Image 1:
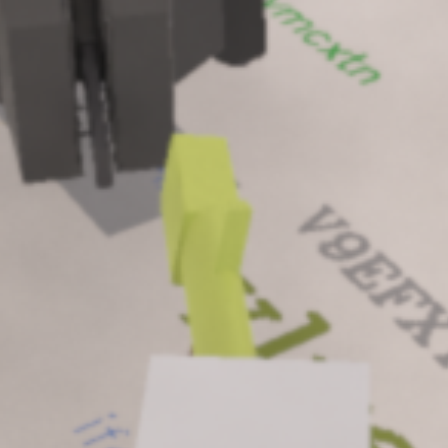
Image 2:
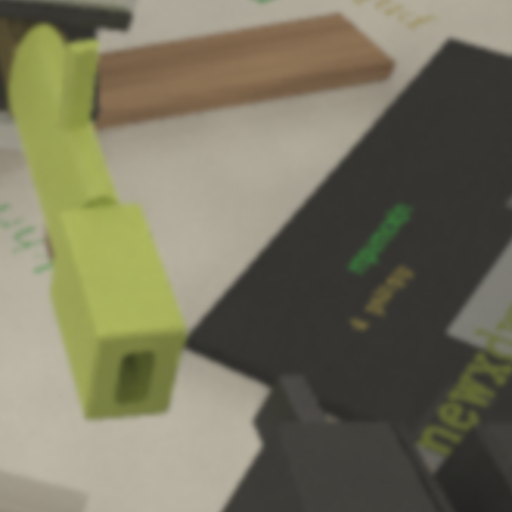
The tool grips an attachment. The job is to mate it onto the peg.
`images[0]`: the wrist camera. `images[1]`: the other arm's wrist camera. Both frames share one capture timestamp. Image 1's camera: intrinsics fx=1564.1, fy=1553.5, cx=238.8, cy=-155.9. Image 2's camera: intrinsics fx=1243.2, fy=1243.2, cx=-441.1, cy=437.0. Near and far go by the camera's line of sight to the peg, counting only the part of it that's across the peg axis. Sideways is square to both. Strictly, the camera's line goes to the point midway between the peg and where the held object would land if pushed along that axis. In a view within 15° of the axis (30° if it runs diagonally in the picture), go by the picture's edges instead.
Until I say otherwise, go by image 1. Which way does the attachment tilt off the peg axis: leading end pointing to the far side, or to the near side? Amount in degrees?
Far side, 1°
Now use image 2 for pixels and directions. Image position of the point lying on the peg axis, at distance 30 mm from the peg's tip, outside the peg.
(164, 167)
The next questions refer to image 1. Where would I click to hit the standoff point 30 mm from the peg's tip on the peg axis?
(128, 346)
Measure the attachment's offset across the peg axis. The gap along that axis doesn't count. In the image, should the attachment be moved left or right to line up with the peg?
Left
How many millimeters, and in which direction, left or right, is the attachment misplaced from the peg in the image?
10.5 mm, right
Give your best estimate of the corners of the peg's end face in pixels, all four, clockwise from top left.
(93, 151), (111, 149), (113, 187), (96, 189)
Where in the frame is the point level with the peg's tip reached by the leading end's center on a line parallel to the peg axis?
(190, 158)
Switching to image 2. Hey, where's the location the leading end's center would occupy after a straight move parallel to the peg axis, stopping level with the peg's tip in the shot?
(142, 398)
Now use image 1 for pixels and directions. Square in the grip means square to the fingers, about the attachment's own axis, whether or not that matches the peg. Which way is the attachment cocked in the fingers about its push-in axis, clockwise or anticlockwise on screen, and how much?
clockwise, 11°
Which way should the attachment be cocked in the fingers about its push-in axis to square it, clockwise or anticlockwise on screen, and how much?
anticlockwise, 11°
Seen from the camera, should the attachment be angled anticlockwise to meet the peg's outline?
Yes
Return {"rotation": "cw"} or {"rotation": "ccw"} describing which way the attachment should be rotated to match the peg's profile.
{"rotation": "ccw"}
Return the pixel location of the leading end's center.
(193, 169)
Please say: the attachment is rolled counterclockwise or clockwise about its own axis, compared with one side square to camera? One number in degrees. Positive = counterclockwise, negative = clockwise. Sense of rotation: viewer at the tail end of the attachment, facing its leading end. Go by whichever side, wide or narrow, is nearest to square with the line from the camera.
-17
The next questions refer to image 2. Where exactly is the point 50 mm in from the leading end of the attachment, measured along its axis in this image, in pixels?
(21, 32)
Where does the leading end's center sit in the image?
(134, 378)
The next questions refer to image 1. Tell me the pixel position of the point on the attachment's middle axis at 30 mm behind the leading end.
(222, 344)
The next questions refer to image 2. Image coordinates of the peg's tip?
(277, 400)
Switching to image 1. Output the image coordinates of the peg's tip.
(103, 169)
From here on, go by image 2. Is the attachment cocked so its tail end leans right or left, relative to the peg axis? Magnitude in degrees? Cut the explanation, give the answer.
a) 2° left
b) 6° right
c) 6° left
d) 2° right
d
